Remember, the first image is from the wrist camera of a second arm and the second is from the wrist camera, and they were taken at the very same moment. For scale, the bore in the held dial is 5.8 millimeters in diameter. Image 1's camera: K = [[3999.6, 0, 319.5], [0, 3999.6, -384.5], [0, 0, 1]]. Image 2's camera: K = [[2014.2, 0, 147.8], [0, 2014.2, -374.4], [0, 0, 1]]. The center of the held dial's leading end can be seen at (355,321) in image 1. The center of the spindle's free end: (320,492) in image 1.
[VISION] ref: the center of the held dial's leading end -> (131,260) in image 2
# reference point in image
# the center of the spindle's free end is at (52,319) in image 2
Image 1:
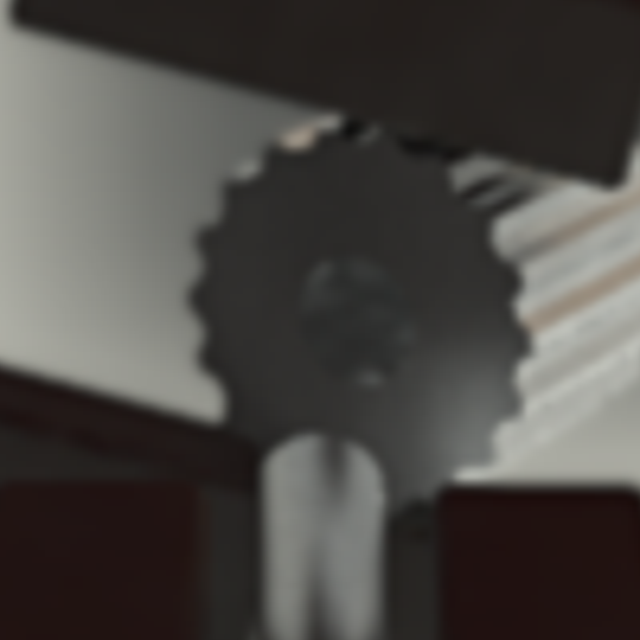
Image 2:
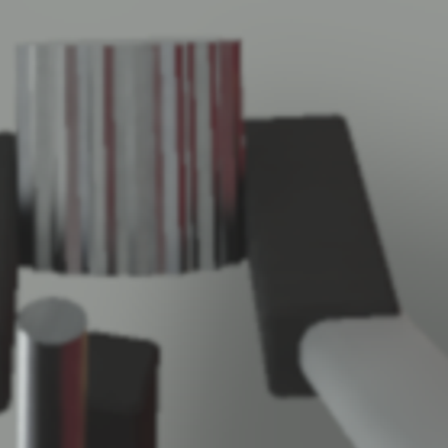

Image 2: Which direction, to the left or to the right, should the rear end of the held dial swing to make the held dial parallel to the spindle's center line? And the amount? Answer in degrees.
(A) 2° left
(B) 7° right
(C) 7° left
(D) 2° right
D
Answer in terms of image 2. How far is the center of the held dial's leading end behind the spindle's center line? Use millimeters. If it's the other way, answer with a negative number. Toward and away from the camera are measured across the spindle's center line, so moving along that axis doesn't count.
0.3
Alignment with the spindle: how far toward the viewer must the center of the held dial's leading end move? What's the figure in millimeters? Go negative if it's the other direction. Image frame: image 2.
0.3
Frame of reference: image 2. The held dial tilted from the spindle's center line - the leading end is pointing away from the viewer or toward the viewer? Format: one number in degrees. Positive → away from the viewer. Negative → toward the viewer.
-29
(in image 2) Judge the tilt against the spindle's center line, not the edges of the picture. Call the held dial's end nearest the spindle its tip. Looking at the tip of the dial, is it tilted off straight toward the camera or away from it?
Toward
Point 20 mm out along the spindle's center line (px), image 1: (320,306)
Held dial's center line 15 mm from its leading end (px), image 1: (498,249)
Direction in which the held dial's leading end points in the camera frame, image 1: [-0.47, 0.07, -0.88]
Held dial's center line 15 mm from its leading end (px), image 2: (128,61)
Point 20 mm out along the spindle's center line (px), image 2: (55,95)
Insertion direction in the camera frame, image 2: [-0.03, 0.94, 0.33]
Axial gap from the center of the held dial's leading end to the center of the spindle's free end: 5.3 mm
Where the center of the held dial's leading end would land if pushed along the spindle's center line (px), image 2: (130,318)
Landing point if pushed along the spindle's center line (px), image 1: (356,371)
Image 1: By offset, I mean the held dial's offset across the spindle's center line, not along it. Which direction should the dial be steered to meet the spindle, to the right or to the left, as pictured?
It should be steered to the left.
